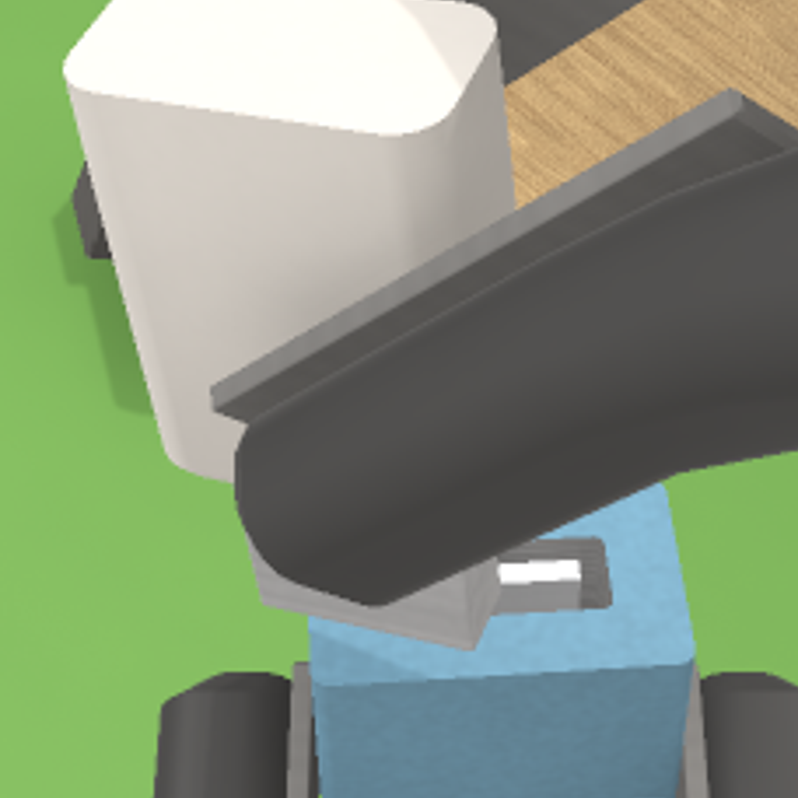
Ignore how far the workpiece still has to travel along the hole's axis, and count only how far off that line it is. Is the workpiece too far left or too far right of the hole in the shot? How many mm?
Left, 6.1 mm

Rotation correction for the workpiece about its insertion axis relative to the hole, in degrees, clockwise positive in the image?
-24

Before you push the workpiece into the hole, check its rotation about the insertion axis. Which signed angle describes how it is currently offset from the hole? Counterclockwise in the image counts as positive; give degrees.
-24°

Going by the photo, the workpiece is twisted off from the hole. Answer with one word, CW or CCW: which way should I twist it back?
CCW

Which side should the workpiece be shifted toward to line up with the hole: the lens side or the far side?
the far side

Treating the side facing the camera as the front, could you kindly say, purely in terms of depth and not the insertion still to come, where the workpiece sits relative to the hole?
In front of it

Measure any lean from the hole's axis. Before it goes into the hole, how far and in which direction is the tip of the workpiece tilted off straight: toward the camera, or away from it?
3° toward the camera

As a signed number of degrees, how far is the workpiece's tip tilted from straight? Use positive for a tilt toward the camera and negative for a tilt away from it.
+3°

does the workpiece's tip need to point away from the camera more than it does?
yes

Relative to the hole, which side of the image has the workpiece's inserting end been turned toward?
Right

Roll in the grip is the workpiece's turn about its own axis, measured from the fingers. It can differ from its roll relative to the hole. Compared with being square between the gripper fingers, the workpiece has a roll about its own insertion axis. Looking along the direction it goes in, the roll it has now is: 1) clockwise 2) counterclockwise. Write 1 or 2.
1

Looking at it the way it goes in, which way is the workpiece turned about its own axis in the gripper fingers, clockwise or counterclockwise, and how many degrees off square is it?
23° clockwise
